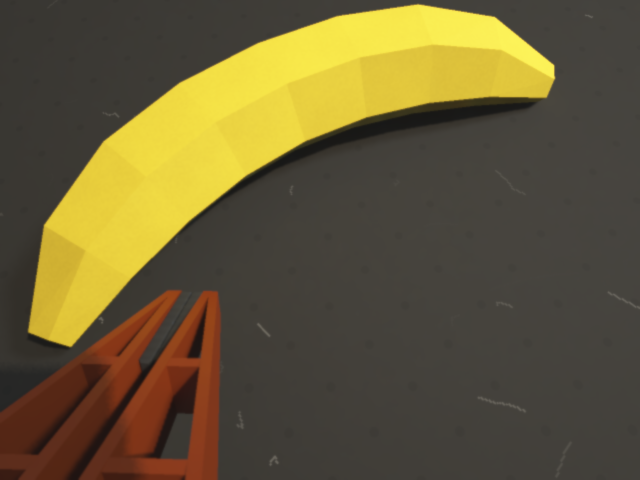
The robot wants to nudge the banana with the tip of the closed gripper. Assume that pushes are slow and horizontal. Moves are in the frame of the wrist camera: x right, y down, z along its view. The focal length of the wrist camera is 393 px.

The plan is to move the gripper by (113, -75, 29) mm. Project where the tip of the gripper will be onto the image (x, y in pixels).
(596, 40)

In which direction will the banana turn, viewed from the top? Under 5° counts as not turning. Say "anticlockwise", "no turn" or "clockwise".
no turn
